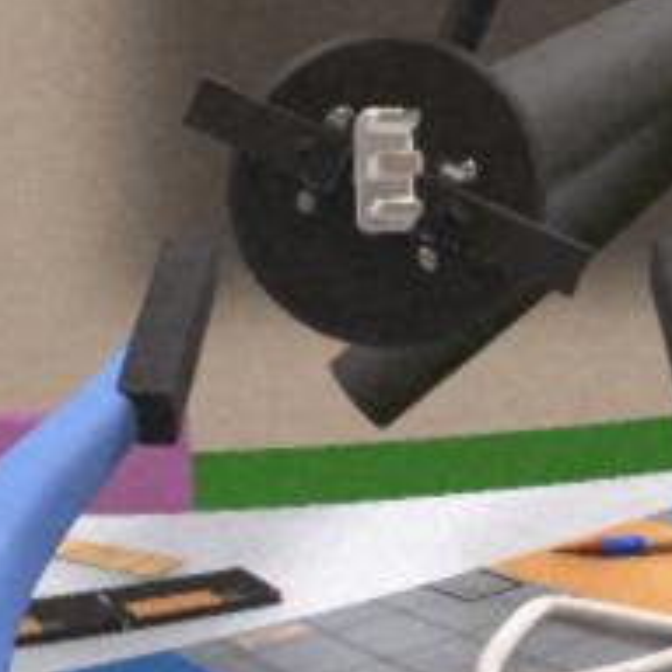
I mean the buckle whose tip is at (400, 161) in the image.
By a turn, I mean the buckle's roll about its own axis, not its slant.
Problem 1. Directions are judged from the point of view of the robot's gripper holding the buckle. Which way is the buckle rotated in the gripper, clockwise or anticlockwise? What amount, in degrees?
26.2° clockwise

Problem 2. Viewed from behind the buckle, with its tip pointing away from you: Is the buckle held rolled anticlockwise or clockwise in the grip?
clockwise

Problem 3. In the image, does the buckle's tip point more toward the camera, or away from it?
toward

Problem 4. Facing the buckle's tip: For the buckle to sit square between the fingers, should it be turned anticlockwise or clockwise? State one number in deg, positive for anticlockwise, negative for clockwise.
-26.2

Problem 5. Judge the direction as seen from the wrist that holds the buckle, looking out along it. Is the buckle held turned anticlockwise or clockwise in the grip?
clockwise
